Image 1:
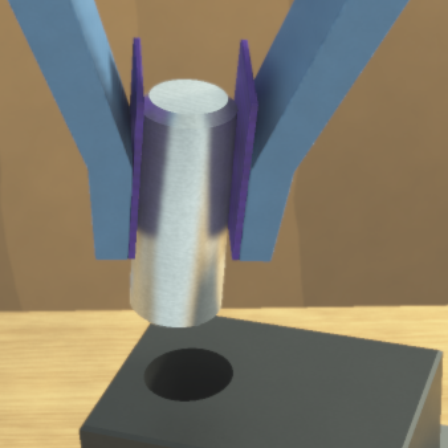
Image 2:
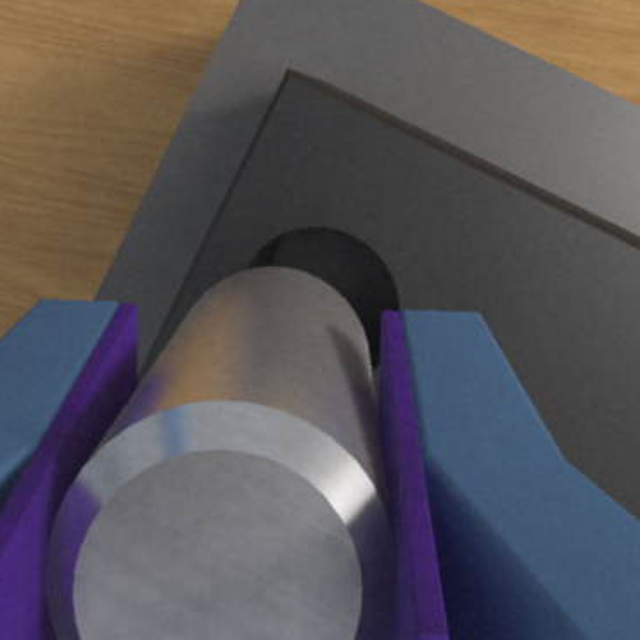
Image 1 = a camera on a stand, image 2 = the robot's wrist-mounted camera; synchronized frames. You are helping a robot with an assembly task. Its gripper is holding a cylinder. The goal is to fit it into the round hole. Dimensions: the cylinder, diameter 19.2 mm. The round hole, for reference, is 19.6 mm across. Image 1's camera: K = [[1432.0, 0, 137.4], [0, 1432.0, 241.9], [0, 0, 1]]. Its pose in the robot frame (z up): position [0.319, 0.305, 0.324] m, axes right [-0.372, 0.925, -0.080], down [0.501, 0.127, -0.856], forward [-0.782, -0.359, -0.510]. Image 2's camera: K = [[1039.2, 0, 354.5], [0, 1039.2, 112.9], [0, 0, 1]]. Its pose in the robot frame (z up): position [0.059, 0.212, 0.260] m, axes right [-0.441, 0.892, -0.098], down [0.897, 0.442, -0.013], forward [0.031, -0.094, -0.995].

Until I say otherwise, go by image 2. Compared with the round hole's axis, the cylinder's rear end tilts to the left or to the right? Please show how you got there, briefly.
Tip at (273, 358)
30 mm back along its center line: (248, 463)
If it were straight, that would be at (199, 451)
The difference has a component of 48.6 px to the right
At about 13.76 px/mm, that's 48.6 / 13.76 = 3.5 mm
Its rear end leans asin(3.5 / 30) = 7° that way, so its tip points to the left
=> right
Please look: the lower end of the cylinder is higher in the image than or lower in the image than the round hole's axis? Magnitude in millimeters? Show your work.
Tip at (273, 358), round hole at (316, 309)
Gap along the axis ≈ 18.5 mm
Pushed straight in, it lands at (300, 324)
Its miss has a component of 14.8 px toward the bottom of the picture
Scale that way ≈ 8.5 px/mm
Offset = 14.8 / 8.5 = 1.7 mm
=> lower, 1.7 mm
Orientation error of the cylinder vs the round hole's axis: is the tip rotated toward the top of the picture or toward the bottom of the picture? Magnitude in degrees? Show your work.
Tip at (273, 358)
30 mm back along its center line: (248, 463)
If it were straight, that would be at (199, 451)
The difference has a component of 11.2 px toward the bottom of the picture
At about 14.05 px/mm, that's 11.2 / 14.05 = 0.8 mm
Its rear end leans asin(0.8 / 30) = 2° that way, so its tip points toward the top of the picture
=> up, 2°
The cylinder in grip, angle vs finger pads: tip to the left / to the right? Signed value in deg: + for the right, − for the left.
0
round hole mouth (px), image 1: (188, 374)
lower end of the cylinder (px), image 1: (174, 308)
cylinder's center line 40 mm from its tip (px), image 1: (185, 140)
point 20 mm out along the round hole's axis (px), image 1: (182, 297)
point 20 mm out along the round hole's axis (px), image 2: (289, 345)
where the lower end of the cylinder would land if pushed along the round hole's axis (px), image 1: (180, 379)
